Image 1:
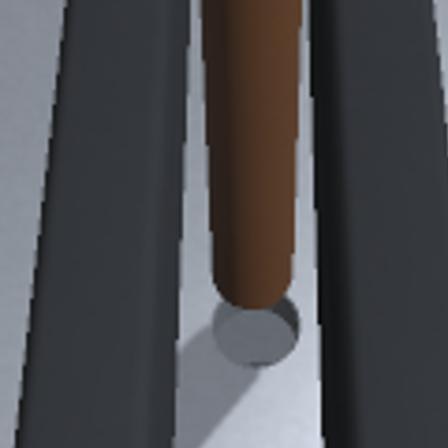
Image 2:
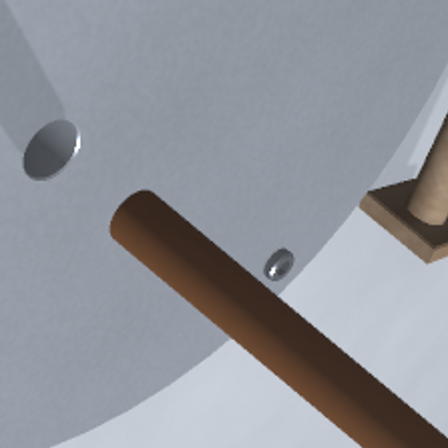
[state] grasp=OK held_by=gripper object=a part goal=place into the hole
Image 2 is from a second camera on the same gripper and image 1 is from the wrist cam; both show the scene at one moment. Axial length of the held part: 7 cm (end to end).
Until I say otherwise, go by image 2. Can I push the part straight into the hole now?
Yes. It's lined up and straight, so guide it straight in.
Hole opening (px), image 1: (255, 325)
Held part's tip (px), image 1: (252, 271)
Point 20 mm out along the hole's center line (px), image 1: (256, 206)
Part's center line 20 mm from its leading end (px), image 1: (251, 140)
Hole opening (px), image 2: (52, 150)
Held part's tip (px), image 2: (133, 216)
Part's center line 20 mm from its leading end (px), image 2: (302, 356)
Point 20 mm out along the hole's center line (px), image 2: (219, 290)
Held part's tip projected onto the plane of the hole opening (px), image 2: (52, 148)
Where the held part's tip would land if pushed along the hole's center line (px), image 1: (252, 325)
